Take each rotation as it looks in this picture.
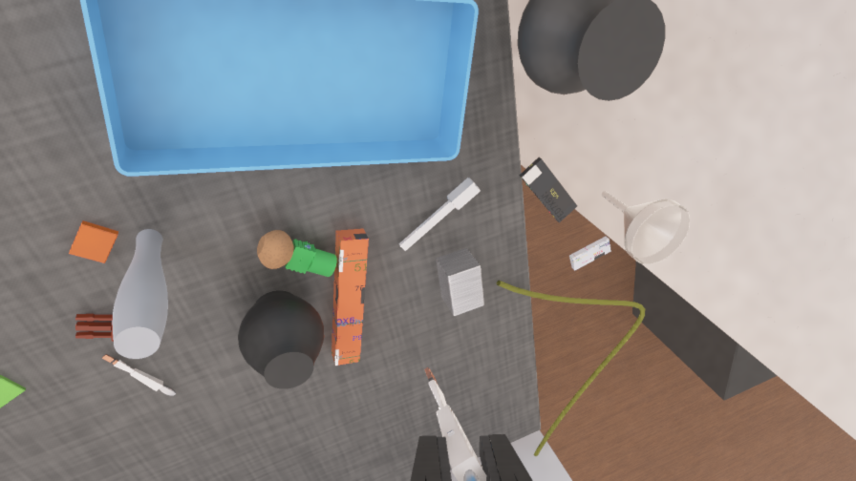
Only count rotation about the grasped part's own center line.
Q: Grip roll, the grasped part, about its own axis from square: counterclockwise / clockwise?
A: counterclockwise

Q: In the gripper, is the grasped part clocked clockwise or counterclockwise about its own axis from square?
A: counterclockwise
